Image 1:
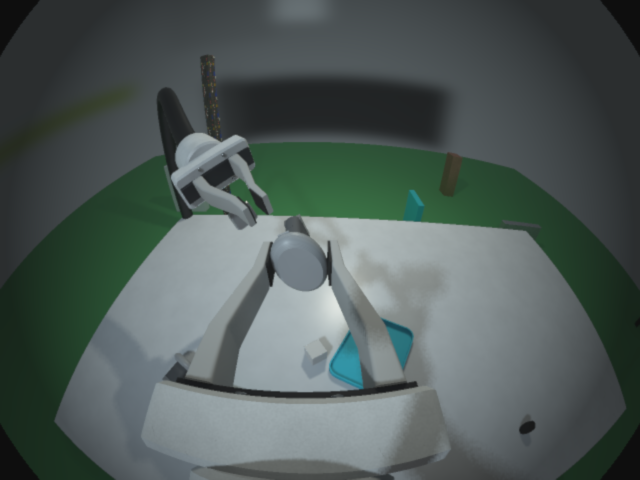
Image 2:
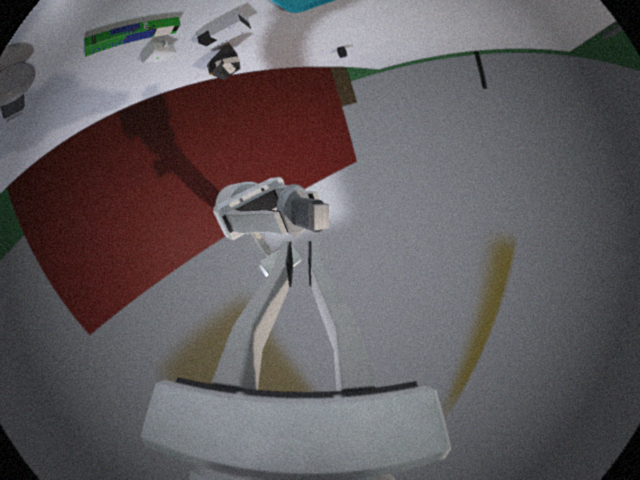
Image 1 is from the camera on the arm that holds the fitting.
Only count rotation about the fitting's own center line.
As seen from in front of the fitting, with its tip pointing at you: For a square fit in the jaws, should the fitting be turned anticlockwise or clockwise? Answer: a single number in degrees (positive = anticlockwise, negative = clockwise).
21

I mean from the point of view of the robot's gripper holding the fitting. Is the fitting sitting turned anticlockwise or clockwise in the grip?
anticlockwise

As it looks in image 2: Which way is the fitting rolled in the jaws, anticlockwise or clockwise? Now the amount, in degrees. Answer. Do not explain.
clockwise, 21 degrees

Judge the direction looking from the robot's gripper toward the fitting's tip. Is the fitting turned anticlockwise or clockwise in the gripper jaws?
anticlockwise
